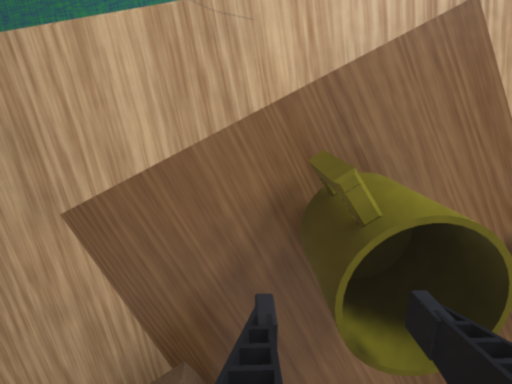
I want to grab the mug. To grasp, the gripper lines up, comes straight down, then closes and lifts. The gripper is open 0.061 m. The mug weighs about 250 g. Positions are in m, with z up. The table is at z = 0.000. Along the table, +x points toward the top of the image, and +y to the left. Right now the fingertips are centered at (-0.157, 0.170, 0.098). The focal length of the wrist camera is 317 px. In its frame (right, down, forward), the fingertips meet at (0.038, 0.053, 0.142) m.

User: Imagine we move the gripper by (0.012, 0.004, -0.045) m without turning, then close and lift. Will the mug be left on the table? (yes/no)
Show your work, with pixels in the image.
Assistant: Open fingertips: (259, 244) and (364, 243)
Their height above the table: 0.054 m
Way in: clear.
The fingers overlap it by 0.039 m from their tips.
Width at the pads: 0.007 m
Once gripped, the pads press on it about 5° from head-on.
Weight: about 250 g
Center of mass: (374, 244), 0.037 m horizontally from the middle of where it's gripped
The pads can hold that.
Answer: no

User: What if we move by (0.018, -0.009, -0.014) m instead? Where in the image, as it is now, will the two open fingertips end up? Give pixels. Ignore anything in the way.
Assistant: (288, 260) and (414, 258)

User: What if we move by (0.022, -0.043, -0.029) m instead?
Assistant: (350, 237) and (464, 236)

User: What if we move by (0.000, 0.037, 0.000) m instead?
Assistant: (189, 313) and (326, 311)

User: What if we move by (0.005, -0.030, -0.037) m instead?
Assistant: (319, 260) and (426, 259)

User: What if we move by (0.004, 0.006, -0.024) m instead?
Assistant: (256, 276) and (372, 274)

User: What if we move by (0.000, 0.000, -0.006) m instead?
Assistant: (271, 303) and (400, 301)

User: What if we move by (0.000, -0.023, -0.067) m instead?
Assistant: (298, 246) and (390, 245)

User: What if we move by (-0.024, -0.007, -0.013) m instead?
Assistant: (283, 336) and (401, 333)
